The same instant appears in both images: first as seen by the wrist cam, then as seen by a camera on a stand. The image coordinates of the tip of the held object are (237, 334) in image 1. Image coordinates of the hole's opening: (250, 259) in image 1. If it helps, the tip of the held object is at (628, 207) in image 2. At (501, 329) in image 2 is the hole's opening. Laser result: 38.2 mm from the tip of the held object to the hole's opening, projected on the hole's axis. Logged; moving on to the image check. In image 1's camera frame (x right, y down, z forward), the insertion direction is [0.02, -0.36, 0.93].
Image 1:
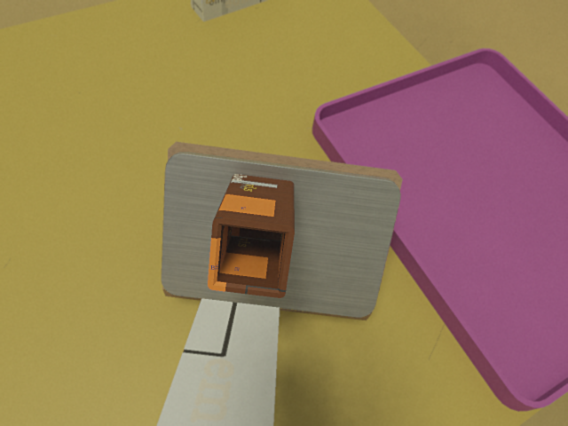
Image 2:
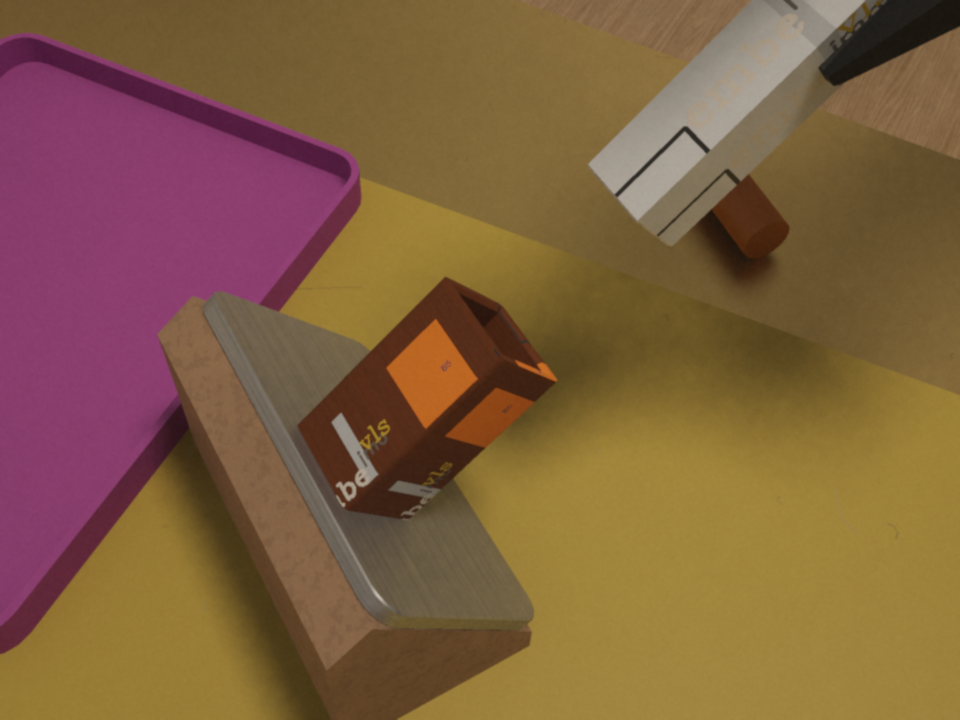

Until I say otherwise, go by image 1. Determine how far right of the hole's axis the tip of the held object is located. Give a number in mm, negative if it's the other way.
0.5
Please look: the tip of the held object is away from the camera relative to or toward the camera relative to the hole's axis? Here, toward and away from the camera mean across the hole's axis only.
away
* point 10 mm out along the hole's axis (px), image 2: (533, 298)
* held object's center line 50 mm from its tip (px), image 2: (810, 31)
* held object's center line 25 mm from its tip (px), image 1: (222, 413)
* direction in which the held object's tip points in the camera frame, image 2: [-0.69, 0.67, 0.26]
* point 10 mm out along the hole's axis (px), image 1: (247, 274)
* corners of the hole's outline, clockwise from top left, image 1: (221, 226), (285, 234), (277, 290), (216, 283)
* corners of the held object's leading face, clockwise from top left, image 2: (588, 167), (622, 194), (668, 246), (635, 221)
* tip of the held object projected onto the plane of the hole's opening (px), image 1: (251, 261)
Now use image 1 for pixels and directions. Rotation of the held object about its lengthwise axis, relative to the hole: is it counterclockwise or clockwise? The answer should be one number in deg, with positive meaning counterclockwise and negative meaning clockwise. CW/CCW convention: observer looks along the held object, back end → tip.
0.2
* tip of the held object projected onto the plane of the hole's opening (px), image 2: (502, 329)
